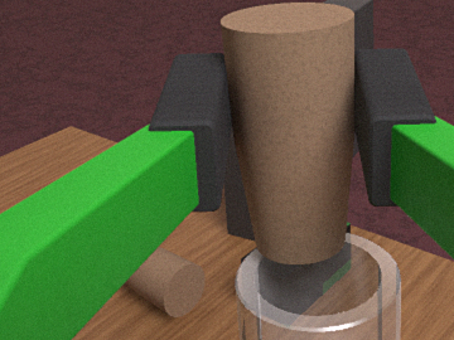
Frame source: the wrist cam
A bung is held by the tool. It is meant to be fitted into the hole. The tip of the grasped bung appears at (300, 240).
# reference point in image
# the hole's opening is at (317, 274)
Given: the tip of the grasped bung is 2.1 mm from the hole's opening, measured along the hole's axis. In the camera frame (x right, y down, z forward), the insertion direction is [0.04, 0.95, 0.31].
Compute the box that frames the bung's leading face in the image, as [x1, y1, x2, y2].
[256, 219, 345, 264]

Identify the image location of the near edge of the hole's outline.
(319, 315)

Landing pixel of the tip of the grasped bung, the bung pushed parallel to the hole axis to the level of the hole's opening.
(301, 250)

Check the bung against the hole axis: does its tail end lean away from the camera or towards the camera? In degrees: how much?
3.6° away

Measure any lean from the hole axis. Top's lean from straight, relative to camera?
3.6° away from the camera.

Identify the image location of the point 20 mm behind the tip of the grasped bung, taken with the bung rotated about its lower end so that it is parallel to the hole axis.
(296, 140)

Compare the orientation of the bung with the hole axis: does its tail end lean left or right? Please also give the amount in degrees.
1.0° left

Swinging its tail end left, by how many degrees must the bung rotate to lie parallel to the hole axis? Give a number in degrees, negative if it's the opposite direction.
-1.0

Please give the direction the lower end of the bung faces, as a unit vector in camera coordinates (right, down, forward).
[0.05, 0.97, 0.25]

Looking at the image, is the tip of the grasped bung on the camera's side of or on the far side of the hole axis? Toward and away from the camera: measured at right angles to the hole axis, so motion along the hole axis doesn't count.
Far side

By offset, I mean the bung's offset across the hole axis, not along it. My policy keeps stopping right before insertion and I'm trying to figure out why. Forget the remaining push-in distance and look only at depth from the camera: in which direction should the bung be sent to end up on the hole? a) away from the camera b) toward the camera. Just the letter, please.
b

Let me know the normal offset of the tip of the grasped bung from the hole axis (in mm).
7.8
